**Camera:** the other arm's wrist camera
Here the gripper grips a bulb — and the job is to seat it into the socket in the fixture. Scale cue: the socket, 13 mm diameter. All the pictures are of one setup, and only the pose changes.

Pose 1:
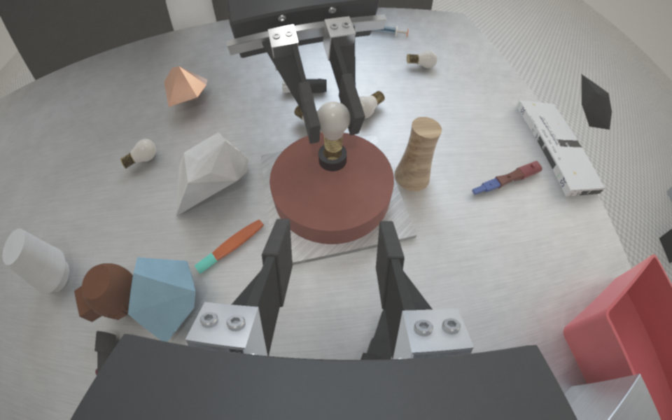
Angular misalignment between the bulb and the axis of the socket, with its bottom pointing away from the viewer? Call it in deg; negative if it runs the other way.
0
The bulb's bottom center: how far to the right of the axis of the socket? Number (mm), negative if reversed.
1
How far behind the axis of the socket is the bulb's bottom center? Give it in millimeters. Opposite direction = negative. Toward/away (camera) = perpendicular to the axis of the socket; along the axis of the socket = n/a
-3
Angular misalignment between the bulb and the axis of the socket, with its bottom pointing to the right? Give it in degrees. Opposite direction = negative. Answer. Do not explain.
0

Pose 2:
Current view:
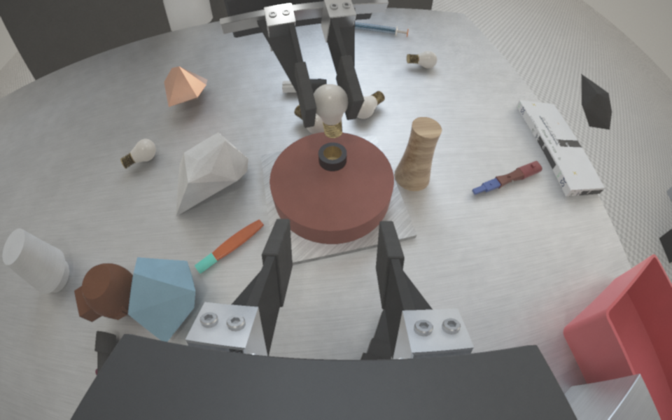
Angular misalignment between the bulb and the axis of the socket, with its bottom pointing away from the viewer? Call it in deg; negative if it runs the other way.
1
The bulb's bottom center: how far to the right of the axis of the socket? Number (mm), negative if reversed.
1
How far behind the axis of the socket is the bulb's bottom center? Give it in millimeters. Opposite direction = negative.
-3
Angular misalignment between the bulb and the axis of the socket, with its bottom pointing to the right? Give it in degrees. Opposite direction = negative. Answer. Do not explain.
4

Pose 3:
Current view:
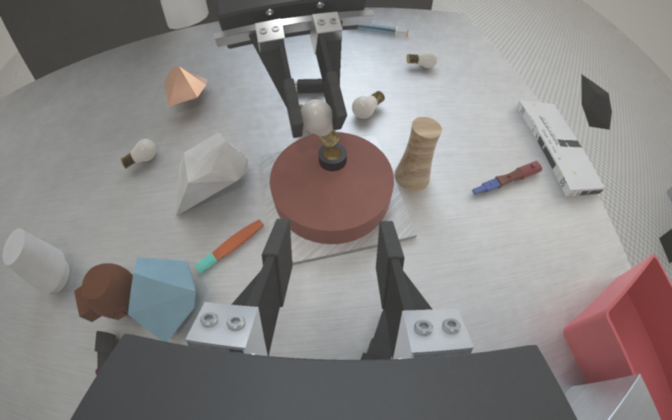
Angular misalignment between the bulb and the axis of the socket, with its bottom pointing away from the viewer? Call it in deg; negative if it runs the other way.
2
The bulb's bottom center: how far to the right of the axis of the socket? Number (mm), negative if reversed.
-1
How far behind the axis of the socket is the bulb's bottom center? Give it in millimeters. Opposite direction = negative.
4
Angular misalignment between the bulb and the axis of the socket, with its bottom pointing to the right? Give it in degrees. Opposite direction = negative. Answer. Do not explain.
21

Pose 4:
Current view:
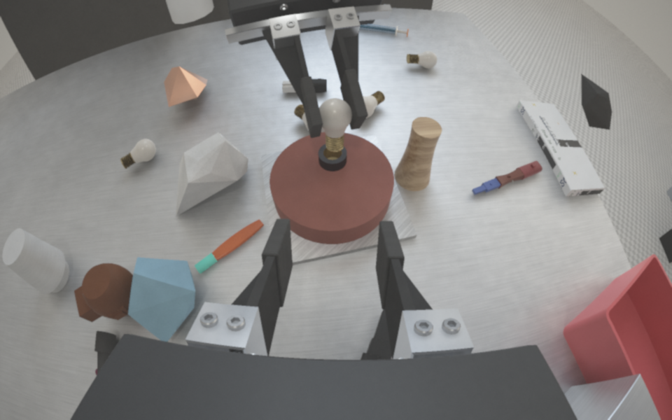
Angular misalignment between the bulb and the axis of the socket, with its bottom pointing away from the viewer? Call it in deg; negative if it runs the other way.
-7
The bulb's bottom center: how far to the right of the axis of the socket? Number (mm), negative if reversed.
2
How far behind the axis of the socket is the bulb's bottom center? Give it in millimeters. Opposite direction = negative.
-4
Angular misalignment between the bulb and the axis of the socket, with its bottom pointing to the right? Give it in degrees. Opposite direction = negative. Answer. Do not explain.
0

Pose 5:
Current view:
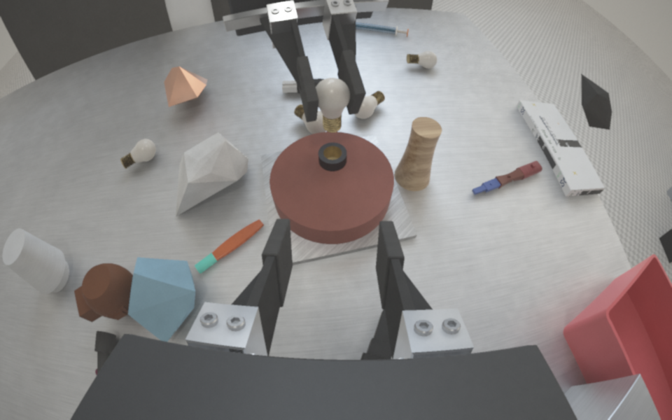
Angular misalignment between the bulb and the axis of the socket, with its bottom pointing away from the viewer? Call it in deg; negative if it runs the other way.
0
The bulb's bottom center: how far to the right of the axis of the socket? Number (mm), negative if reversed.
0
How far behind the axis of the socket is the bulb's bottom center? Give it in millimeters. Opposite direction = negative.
0
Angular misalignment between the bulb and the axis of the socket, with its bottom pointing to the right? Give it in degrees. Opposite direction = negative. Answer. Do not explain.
0

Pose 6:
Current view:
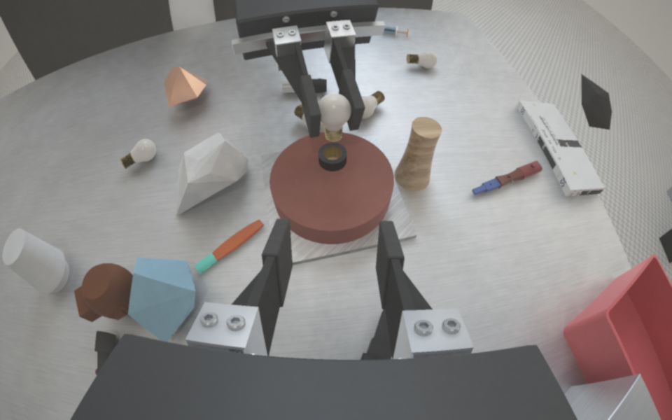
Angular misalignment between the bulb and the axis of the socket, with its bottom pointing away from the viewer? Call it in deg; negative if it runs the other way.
7
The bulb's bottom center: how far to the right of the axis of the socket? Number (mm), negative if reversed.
1
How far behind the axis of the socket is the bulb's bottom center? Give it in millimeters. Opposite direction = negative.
4
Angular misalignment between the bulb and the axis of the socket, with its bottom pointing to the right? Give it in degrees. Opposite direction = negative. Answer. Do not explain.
-1

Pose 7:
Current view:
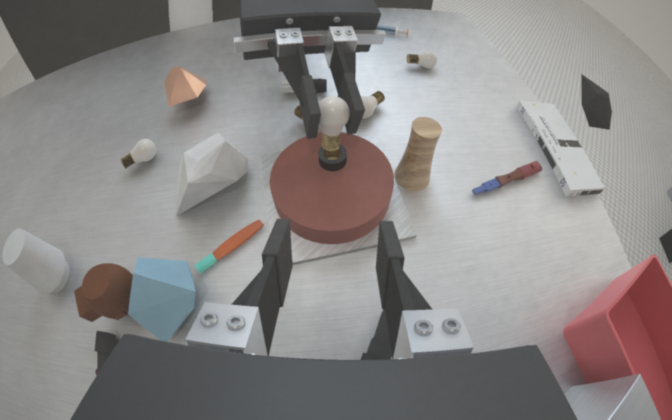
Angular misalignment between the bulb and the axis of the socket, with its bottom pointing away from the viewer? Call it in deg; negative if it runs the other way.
-11
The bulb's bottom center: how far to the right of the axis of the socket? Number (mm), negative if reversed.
-1
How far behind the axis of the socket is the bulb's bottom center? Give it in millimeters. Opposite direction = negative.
-4
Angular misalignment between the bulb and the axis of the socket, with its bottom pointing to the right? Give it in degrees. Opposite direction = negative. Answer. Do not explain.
-3

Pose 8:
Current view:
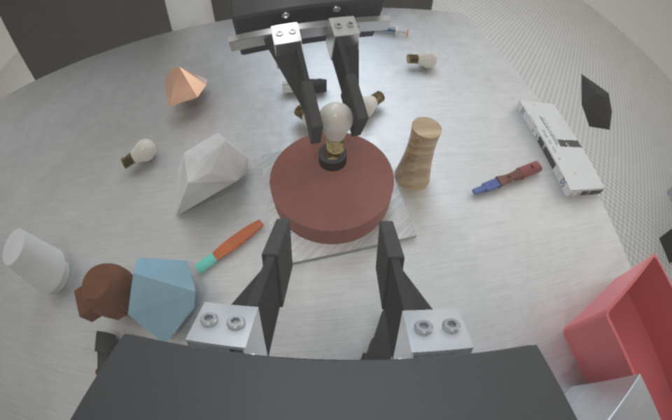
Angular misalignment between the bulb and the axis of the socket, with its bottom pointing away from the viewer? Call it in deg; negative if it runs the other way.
-1
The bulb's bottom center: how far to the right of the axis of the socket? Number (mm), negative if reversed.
2
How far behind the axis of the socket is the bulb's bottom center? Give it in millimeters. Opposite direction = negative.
-6
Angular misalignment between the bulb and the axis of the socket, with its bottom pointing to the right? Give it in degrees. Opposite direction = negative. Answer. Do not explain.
0
